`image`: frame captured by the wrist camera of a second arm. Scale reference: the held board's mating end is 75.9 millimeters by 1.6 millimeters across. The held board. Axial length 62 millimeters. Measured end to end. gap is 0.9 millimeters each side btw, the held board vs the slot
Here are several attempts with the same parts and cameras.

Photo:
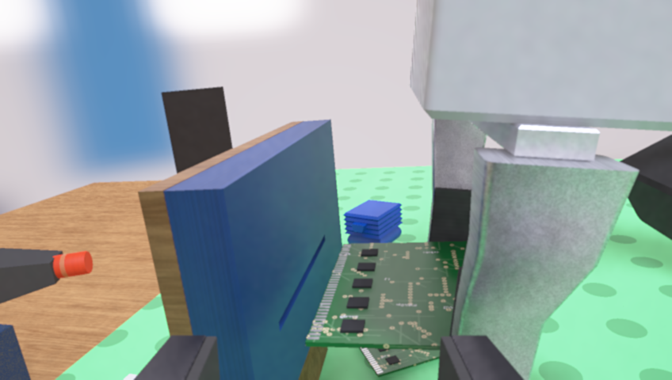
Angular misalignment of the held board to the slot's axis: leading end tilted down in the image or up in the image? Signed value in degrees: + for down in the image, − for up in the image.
0

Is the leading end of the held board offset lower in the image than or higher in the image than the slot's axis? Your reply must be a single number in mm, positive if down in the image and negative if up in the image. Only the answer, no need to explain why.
+4

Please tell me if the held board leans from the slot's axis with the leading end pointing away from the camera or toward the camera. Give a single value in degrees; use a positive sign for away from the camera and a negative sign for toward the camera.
0

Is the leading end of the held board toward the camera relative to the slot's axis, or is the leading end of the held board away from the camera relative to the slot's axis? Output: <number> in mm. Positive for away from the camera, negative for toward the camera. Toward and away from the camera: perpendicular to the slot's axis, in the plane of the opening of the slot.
-9

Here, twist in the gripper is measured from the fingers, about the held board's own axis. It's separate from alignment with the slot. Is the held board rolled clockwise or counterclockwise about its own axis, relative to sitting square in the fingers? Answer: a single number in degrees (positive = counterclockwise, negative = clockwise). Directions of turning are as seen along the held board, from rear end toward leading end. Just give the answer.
0

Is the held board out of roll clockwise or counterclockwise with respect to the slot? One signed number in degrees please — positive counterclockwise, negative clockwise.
0
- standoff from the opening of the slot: 11 mm

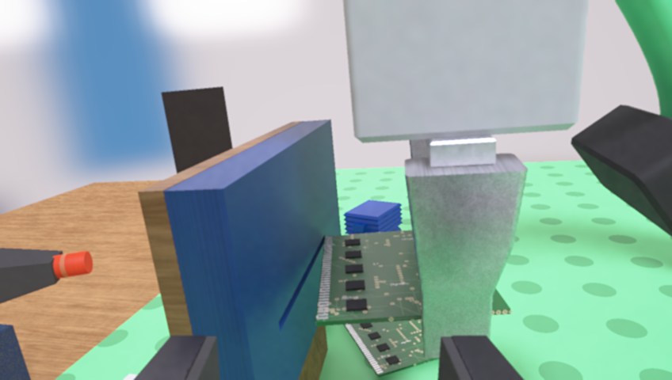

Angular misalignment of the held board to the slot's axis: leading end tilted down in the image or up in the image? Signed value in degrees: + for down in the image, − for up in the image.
+4

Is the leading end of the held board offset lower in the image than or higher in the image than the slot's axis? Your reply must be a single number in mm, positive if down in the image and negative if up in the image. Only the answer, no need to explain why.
0

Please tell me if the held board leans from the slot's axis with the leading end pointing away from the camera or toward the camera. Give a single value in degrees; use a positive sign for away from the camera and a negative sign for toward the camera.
-8

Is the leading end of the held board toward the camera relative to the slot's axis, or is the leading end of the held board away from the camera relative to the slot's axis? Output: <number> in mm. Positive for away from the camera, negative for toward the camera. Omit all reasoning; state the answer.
0

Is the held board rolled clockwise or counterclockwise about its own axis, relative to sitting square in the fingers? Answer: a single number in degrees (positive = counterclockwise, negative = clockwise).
-4

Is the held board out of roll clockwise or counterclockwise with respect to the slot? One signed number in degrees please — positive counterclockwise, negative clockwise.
0
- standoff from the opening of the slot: 6 mm

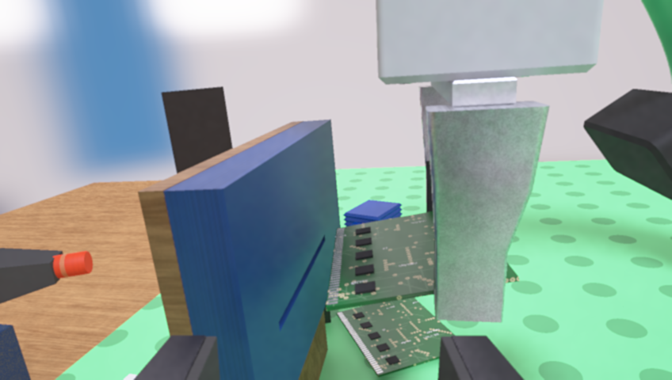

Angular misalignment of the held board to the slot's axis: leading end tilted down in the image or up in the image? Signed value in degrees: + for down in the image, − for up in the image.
+9

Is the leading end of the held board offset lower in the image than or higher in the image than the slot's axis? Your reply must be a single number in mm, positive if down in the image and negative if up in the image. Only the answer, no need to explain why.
-5

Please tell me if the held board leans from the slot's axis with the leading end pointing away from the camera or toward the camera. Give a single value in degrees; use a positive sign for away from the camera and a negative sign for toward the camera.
-3

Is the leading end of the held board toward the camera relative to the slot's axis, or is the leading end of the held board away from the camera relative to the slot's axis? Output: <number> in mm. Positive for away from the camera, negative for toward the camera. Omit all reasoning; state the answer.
+4

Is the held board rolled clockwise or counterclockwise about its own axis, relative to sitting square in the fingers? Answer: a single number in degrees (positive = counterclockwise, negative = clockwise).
0

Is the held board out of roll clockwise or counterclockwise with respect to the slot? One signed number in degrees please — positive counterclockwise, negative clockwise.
0
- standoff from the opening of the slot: 10 mm

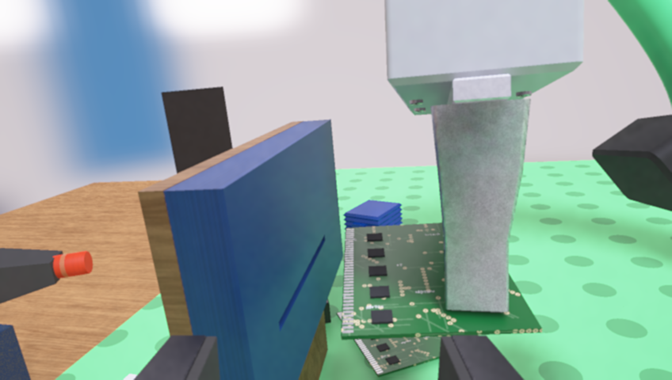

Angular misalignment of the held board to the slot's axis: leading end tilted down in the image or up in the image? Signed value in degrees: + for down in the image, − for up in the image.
+3

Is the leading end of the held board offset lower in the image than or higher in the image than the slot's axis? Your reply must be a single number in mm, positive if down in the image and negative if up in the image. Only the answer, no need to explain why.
0

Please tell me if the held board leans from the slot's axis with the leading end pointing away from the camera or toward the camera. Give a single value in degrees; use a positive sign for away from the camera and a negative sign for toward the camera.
-6

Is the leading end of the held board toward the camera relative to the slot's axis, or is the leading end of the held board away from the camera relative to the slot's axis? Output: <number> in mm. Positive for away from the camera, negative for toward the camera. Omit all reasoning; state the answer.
-1

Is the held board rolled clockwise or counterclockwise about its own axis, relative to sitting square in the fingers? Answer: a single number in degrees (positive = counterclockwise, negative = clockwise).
+17

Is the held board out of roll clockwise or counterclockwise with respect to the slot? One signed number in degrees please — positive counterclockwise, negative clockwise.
+7
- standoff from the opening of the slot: 15 mm

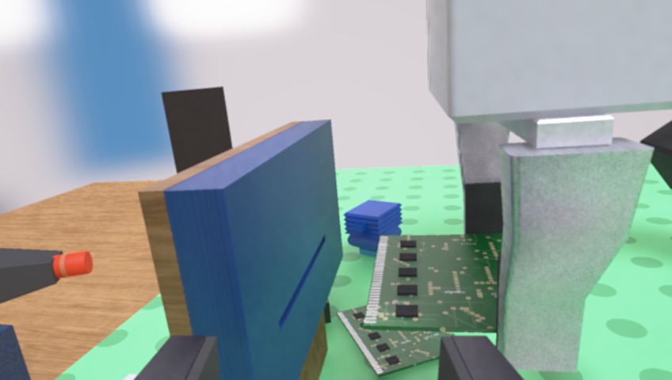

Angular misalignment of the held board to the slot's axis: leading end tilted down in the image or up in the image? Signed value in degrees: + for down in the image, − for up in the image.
0

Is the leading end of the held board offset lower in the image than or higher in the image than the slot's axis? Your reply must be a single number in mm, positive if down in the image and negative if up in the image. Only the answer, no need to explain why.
0

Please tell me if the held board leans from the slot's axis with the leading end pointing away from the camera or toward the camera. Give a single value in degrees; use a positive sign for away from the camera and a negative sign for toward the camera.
0

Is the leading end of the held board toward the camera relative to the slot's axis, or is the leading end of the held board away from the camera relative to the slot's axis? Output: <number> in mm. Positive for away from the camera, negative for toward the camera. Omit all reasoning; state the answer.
0

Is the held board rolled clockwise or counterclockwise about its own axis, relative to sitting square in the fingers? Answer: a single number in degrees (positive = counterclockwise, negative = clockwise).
0

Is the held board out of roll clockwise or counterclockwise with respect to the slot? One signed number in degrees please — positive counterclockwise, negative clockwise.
0
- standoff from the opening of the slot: 27 mm

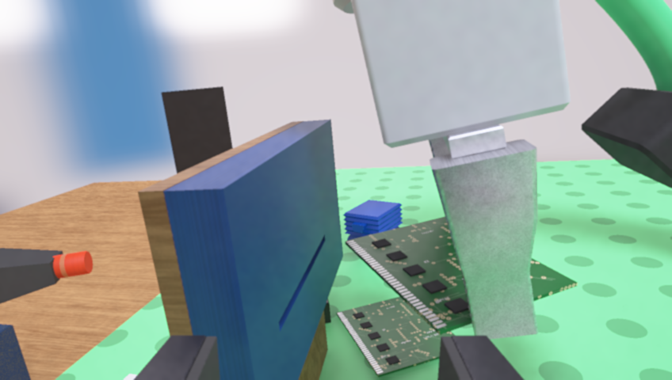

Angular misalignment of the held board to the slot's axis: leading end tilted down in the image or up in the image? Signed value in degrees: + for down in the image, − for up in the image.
+15

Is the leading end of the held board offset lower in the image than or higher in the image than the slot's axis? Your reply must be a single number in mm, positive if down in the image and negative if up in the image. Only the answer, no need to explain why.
+3

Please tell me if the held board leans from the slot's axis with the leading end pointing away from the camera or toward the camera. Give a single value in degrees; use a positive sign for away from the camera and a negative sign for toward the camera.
-29

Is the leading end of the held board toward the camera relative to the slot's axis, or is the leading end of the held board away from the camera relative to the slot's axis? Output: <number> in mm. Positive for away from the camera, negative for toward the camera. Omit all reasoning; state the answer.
+5

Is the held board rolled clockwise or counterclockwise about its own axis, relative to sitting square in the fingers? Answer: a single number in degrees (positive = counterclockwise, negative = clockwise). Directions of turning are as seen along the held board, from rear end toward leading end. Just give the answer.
+5

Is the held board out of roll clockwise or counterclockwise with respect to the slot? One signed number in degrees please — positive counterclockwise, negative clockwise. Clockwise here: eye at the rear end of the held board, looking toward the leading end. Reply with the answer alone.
+5
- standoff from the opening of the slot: 31 mm

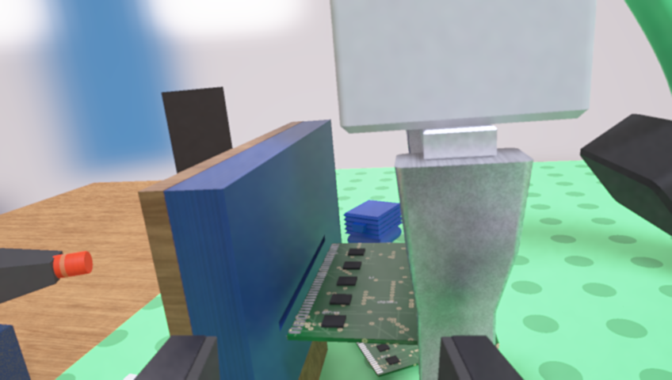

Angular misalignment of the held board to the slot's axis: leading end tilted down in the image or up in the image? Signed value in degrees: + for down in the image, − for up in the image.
0

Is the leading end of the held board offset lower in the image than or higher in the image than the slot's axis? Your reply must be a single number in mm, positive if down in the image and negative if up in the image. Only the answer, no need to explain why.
+3

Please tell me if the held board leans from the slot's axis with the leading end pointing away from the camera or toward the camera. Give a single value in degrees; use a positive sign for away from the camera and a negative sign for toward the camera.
0

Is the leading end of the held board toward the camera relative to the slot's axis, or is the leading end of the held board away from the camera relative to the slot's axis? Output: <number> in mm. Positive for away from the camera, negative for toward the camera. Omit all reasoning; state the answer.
-6

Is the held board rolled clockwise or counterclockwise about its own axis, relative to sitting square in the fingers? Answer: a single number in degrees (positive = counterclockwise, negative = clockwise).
0

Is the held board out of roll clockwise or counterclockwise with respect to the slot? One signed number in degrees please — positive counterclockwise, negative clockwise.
-1
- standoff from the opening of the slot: 5 mm
